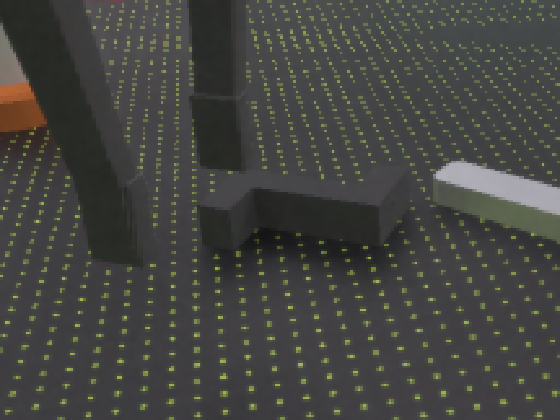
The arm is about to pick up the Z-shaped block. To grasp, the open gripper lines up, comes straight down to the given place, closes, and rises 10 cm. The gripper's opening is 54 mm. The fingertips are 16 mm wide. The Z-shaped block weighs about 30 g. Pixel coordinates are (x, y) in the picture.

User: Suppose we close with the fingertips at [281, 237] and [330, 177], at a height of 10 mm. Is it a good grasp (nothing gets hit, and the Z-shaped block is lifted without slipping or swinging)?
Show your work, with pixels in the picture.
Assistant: Way in: clear.
The fingers overlap it by 9 mm from their tips.
Width at the pads: 15 mm
Once gripped, the pads press on it head-on.
Weight: about 30 g
Center of mass: [307, 205], 1 mm horizontally from the middle of where it's gripped
The pads can hold that.
Answer: Yes
